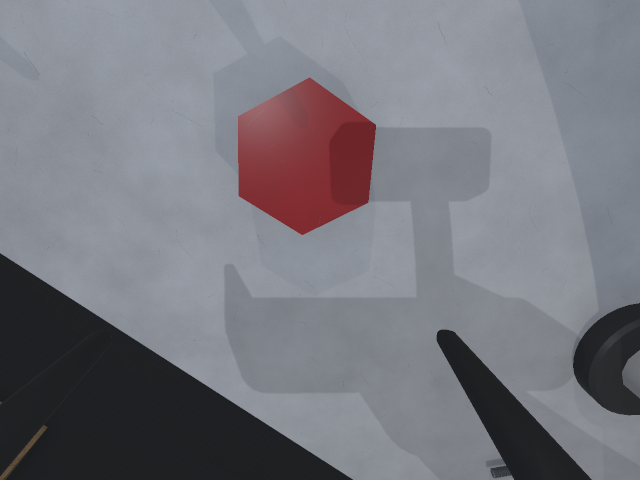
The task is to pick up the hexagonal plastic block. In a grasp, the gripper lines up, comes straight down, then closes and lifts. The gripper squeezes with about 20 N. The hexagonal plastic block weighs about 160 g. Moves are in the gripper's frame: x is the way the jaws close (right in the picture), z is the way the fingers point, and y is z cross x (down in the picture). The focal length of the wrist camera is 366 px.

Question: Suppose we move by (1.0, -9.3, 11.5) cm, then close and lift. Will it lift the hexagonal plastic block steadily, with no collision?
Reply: No

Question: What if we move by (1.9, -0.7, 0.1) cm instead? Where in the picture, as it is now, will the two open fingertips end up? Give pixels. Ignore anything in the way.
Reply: (170, 315) and (494, 315)

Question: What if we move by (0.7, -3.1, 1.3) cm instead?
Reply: (140, 235) and (454, 237)

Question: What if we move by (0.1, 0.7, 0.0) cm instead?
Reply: (119, 356) and (437, 354)
